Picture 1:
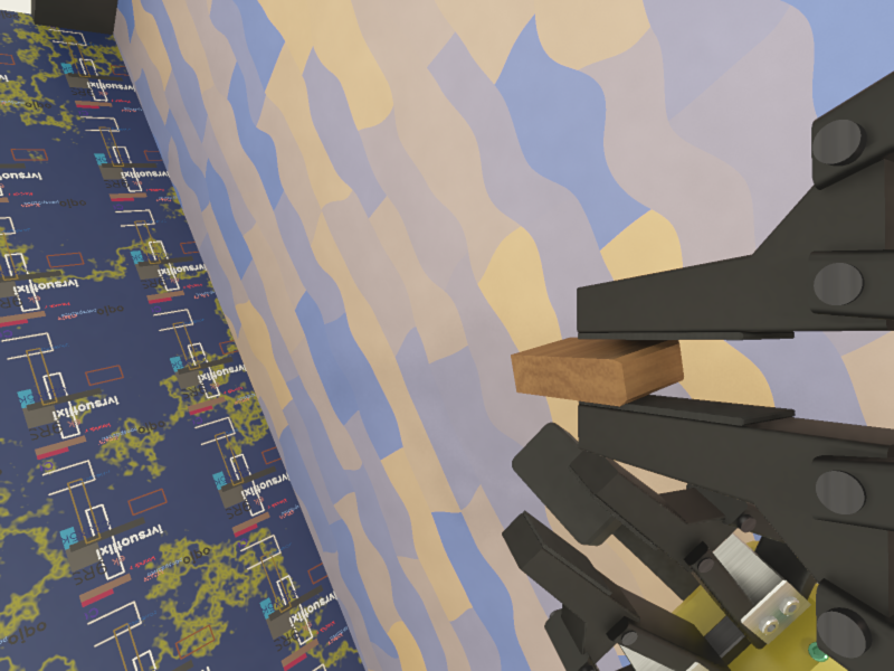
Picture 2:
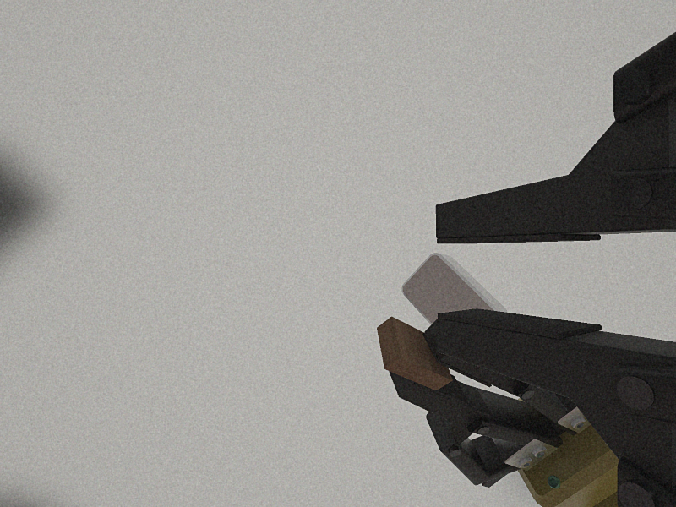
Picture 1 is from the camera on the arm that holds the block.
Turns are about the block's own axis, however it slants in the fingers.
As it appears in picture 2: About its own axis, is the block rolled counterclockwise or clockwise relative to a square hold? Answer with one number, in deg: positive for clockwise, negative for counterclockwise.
11.2

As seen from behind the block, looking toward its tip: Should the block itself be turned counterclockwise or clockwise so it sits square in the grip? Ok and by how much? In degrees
11.2 degrees clockwise

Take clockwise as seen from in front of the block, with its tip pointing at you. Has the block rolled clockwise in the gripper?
yes
